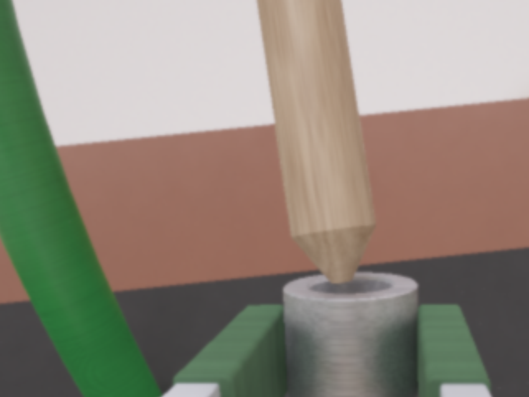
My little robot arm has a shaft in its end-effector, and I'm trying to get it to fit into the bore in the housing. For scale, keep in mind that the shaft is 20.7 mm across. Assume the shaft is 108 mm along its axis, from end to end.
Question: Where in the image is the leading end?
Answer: (341, 281)

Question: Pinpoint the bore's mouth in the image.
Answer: (351, 283)

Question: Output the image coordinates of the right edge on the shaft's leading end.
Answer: (352, 280)

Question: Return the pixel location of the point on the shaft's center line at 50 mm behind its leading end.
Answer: (311, 80)

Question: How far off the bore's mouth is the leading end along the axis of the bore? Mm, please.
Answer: 1.1 mm

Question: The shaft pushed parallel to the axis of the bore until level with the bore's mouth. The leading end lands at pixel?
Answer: (341, 286)

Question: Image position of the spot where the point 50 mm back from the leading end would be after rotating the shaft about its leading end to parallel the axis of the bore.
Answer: (336, 70)

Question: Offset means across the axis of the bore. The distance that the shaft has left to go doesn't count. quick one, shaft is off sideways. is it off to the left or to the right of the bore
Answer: to the left

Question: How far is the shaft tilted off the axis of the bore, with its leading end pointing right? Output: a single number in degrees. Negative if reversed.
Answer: 7

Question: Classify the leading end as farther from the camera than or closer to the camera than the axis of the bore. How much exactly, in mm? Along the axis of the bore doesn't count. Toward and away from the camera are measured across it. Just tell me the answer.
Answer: closer, 2.9 mm

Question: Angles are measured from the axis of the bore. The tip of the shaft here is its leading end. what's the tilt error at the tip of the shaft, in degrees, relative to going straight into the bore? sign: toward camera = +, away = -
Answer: +7°

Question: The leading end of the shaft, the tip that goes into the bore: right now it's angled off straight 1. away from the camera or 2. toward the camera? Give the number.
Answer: 2
